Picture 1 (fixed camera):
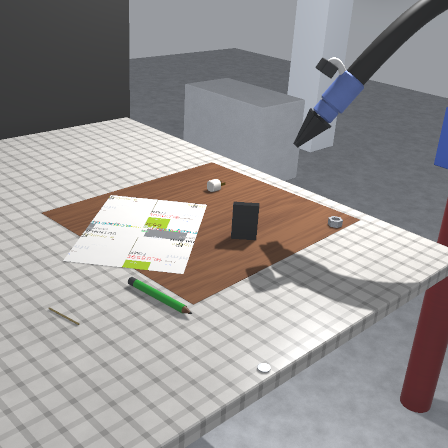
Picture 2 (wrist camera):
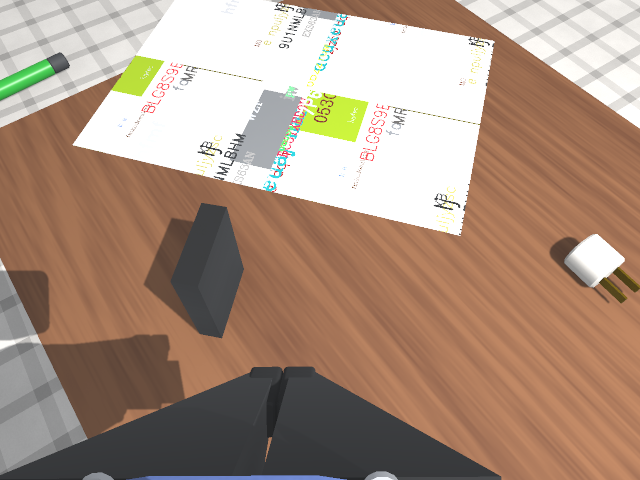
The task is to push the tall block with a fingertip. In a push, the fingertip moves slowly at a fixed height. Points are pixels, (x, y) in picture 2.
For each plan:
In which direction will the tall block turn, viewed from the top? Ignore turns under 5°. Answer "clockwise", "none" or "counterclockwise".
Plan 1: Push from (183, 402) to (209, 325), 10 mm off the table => none
